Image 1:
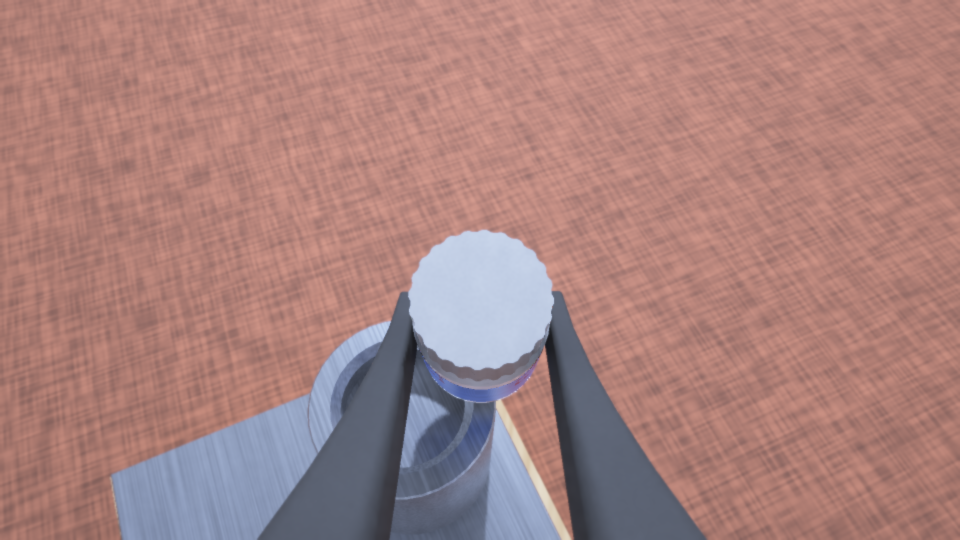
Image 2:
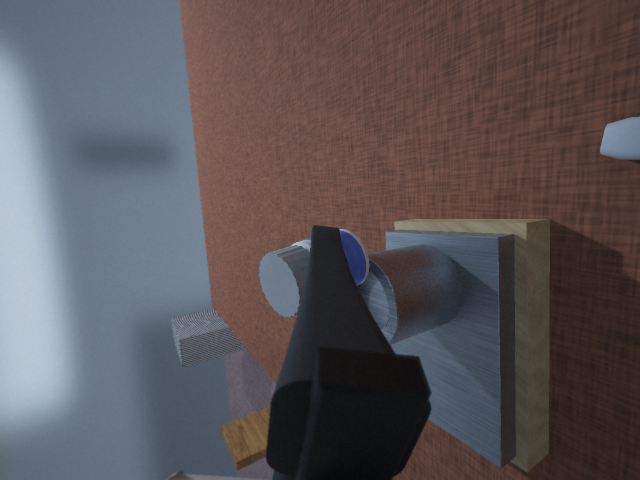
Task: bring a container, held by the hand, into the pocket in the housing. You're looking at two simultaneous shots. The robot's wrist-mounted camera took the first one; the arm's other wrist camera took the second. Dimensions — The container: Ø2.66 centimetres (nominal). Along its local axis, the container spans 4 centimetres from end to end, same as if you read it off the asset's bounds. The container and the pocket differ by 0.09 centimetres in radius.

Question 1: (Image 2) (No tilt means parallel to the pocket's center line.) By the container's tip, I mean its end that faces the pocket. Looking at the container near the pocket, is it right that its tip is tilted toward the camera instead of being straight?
No

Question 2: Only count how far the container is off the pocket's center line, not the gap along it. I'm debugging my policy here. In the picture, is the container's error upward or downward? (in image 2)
Upward

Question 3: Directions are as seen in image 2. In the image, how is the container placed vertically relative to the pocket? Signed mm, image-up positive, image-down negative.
+21.3 mm

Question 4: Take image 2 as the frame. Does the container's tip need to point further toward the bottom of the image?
Yes
